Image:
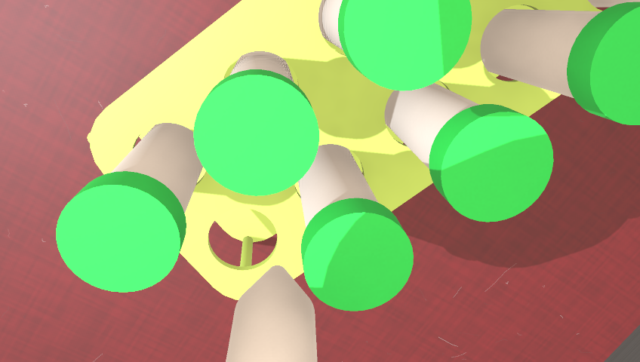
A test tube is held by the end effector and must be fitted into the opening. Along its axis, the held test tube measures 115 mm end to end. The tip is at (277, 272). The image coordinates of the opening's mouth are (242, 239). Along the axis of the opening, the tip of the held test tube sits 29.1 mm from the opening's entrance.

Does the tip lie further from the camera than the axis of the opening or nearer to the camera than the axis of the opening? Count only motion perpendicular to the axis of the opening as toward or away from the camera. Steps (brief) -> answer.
Tip at (277, 272), opening at (242, 239)
Gap along the axis ≈ 29.1 mm
Pushed straight in, it lands at (275, 233)
Its miss has a component of 7.1 px nearer to the camera
Scale that way ≈ 2.4 px/mm
Offset = 7.1 / 2.4 = 3.0 mm
So: Nearer
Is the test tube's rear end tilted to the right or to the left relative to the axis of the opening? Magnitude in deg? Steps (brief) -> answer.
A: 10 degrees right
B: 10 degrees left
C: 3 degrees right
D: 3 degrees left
Tip at (277, 272)
30 mm back along its center line: (273, 338)
If it were straight, that would be at (279, 330)
The difference has a component of 5.3 px to the left
At about 3.76 px/mm, that's 5.3 / 3.76 = 1.4 mm
Its rear end leans asin(1.4 / 30) = 3° that way, so its tip points to the right
So: D
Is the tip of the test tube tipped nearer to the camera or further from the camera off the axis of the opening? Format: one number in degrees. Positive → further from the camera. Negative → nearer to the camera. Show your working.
If it were straight, the test tube would be seen about 30° from end-on
It's seen about 35° from end-on
Its rear end leans 35 - 30 = 5° further from the camera, so its tip points nearer to the camera
So: -5
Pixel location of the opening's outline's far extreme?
(242, 270)
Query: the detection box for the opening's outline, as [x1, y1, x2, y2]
[207, 208, 277, 270]
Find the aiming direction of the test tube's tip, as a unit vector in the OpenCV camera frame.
[-0.04, -0.42, 0.91]
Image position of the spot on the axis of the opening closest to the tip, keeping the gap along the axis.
(238, 280)
